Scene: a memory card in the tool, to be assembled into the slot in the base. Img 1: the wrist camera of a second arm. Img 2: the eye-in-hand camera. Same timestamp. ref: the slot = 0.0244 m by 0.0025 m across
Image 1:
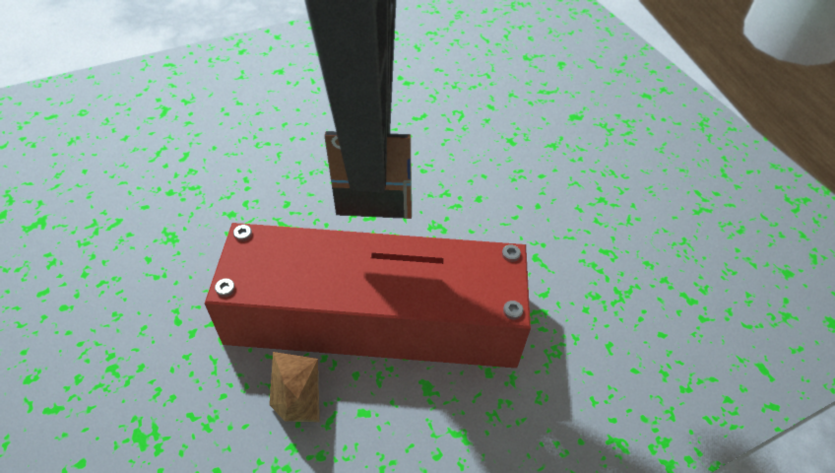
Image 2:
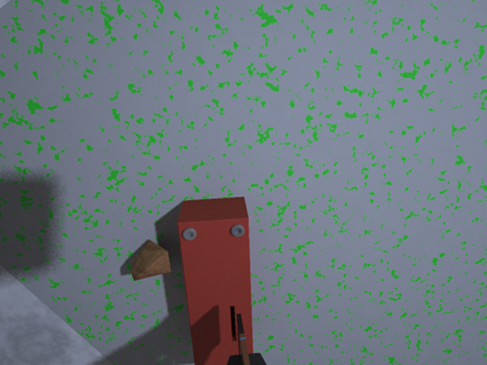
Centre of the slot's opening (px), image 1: (407,258)
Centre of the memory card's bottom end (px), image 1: (374,215)
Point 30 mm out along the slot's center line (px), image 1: (409,197)
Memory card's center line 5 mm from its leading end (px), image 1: (373,203)
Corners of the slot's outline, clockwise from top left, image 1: (371,252), (443,258), (443,263), (370,258)
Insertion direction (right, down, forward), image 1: [-0.03, 0.63, 0.78]
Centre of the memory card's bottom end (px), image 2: (239,334)
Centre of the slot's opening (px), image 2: (233,324)
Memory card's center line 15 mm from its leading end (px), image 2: (244,361)
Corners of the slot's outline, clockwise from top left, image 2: (229,306), (234,305), (236,341), (232,341)
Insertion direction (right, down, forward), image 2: [-0.08, -0.33, 0.94]
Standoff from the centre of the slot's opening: 17.7 mm
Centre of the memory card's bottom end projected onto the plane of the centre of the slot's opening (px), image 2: (237,307)
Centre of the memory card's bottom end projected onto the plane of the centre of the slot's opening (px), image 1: (375,249)

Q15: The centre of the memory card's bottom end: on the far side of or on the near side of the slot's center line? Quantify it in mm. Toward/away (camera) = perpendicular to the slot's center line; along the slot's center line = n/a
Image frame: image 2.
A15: Near side, 11.1 mm

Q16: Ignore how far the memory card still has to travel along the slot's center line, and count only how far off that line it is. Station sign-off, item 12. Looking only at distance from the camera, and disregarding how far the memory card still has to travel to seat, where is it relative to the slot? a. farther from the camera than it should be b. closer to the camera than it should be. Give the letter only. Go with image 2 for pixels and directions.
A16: b

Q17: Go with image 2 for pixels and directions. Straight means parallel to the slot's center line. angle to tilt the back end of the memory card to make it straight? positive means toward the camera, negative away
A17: -2°

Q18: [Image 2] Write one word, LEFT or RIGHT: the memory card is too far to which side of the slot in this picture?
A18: RIGHT

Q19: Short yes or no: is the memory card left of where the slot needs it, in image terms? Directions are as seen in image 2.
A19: No

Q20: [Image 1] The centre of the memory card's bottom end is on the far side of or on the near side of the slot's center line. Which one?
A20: Far side
